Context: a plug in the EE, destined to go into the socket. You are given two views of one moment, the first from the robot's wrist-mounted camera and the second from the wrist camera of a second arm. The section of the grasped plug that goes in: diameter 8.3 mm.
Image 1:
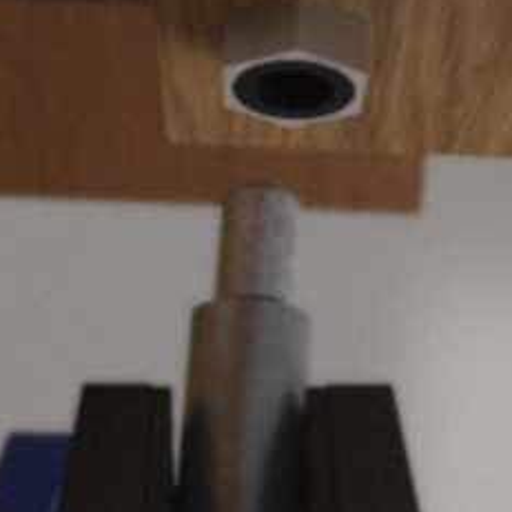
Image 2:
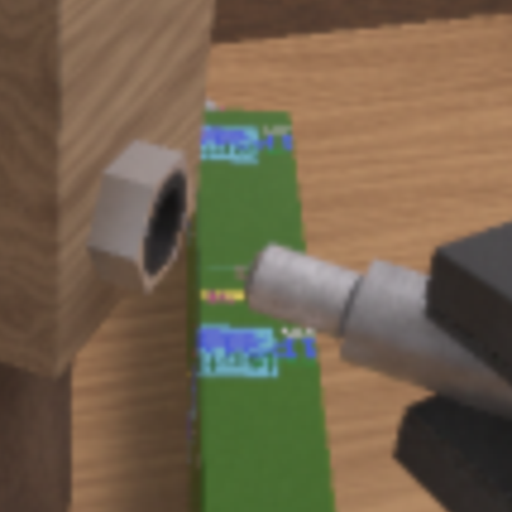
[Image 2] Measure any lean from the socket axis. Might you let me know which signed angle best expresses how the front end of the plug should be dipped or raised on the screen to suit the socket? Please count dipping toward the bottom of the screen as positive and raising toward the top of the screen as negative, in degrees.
+2°
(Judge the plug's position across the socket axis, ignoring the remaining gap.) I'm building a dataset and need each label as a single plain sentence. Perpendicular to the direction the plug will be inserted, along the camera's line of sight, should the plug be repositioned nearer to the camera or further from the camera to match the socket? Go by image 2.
It should be repositioned nearer to the camera.
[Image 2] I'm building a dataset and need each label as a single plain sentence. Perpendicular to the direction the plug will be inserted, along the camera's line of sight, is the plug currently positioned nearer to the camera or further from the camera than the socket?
It is positioned further from the camera.
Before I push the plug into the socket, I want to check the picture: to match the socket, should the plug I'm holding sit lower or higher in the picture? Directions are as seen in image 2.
higher
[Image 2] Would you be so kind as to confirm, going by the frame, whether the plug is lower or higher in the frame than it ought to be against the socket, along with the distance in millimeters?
Lower, 2.8 mm
